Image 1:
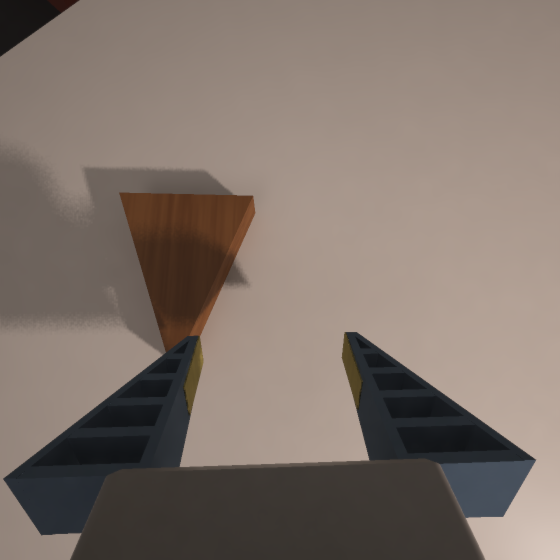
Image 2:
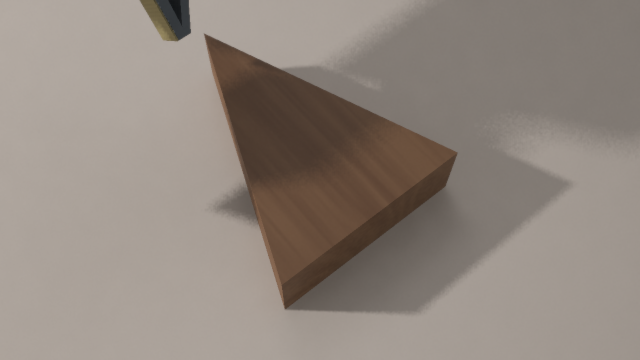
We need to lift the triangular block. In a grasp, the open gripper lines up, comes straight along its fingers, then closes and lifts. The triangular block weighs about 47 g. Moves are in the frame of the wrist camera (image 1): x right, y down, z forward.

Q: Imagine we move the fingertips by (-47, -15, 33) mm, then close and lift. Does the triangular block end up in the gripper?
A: Yes.

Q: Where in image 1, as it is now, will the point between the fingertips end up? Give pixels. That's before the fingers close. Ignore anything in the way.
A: (186, 305)

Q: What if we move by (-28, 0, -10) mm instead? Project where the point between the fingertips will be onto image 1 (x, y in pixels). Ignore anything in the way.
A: (202, 352)

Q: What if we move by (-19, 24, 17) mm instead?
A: (234, 388)

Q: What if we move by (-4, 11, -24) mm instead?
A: (259, 391)

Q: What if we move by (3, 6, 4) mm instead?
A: (280, 359)
